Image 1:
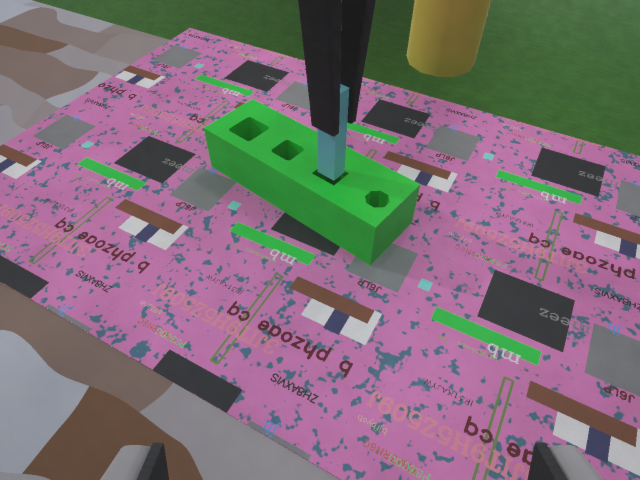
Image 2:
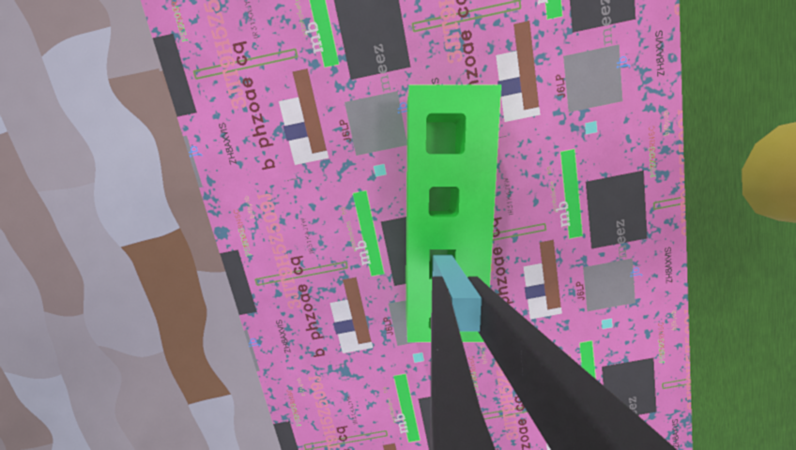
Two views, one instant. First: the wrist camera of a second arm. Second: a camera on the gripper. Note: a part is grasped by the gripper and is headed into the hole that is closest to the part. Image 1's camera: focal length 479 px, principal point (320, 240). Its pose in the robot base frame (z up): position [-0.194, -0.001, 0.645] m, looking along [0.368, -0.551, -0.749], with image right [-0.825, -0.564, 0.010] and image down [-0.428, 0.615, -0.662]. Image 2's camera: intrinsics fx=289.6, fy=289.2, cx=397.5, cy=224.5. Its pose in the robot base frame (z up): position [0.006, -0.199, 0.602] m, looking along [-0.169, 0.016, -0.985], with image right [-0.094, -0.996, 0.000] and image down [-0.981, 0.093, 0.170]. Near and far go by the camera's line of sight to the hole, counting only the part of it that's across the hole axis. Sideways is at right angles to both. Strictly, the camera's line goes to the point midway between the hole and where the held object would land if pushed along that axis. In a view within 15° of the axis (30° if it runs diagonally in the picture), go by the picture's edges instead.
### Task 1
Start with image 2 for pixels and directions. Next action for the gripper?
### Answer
It's lined up and straight, so guide it straight in.
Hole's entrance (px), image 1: (330, 173)
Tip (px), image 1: (330, 171)
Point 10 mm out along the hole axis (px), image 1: (330, 162)
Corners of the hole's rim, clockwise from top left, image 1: (311, 173), (326, 161), (348, 173), (333, 185)
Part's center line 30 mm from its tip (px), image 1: (332, 137)
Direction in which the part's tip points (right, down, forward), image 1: [-0.01, 0.67, 0.75]
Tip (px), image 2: (442, 266)
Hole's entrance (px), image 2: (442, 264)
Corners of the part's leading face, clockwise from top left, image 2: (433, 255), (451, 255), (451, 277), (432, 277)
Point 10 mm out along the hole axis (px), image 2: (444, 269)
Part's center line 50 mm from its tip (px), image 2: (458, 298)
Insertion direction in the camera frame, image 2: [0.00, -0.17, 0.99]
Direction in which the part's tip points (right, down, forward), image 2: [0.00, -0.16, 0.99]
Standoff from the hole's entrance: 0.0018 m
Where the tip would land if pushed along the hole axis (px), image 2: (441, 265)
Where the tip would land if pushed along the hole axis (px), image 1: (330, 173)
